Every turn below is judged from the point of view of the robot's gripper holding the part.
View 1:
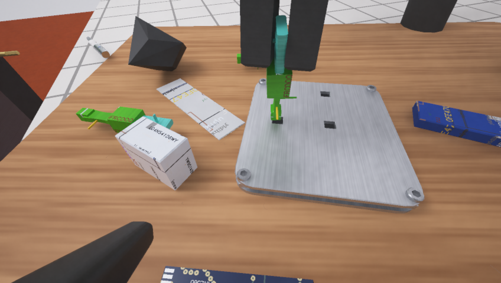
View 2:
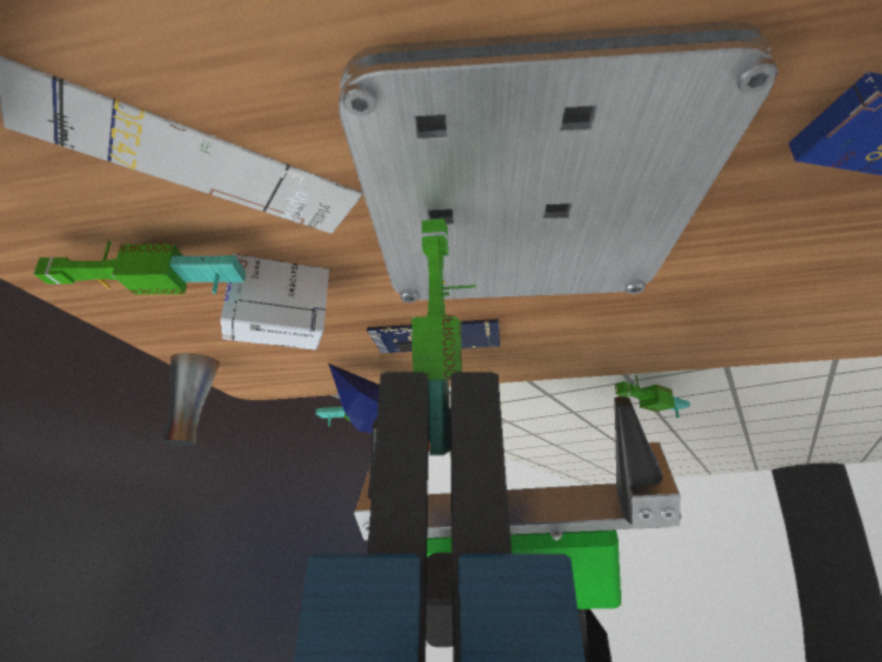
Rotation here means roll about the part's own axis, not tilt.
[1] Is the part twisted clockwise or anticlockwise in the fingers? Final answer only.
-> anticlockwise
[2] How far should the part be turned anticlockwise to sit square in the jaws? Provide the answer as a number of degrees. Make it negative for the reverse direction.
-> -11
